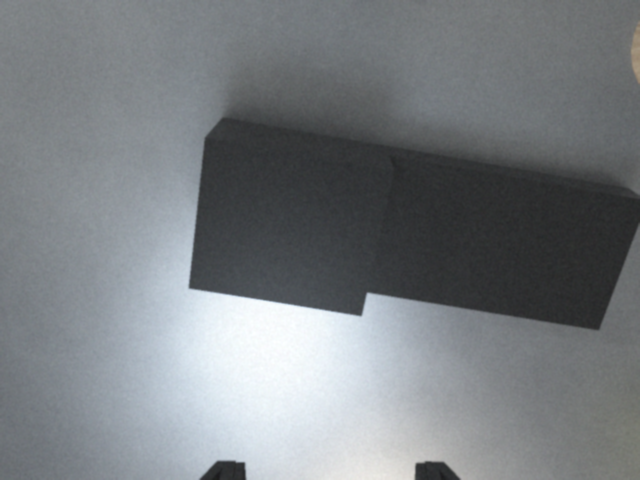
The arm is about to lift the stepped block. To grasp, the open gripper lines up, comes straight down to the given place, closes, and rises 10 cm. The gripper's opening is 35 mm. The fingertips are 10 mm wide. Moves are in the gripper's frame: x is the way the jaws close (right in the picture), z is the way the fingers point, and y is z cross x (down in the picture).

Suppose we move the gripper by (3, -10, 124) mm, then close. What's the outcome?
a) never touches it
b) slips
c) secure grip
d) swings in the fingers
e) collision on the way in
e

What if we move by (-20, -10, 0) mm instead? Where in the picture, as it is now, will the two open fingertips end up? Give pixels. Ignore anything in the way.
(146, 439) and (318, 440)

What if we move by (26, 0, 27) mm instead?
(363, 403) and (505, 403)

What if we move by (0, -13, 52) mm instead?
(267, 307) and (392, 307)

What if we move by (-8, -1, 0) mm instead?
(208, 473) and (376, 474)
